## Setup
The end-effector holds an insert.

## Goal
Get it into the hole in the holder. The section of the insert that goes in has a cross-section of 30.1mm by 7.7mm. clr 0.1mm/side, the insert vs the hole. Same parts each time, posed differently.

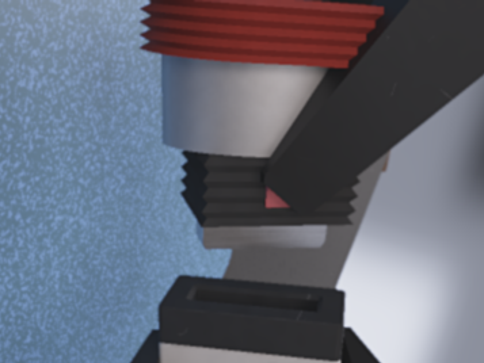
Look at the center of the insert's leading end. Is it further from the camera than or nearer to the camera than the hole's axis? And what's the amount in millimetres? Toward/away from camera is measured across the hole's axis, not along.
further, 4.8 mm
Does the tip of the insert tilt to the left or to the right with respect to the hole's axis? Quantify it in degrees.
left, 2°
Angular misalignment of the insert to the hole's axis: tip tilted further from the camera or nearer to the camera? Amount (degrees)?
0°
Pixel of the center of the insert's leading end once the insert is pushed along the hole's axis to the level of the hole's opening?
[257, 289]

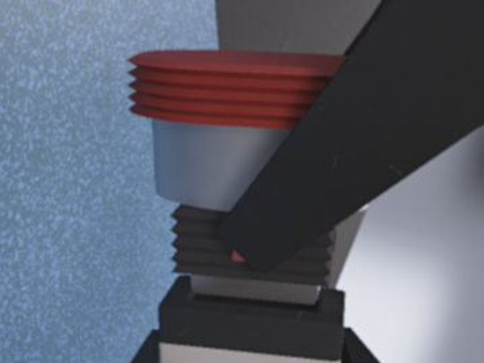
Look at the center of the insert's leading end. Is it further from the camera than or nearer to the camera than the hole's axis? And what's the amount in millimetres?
0.0 mm
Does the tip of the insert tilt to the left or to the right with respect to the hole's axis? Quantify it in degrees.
0°
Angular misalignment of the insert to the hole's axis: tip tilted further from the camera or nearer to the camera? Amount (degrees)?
0°
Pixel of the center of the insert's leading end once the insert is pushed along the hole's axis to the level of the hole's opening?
[255, 297]
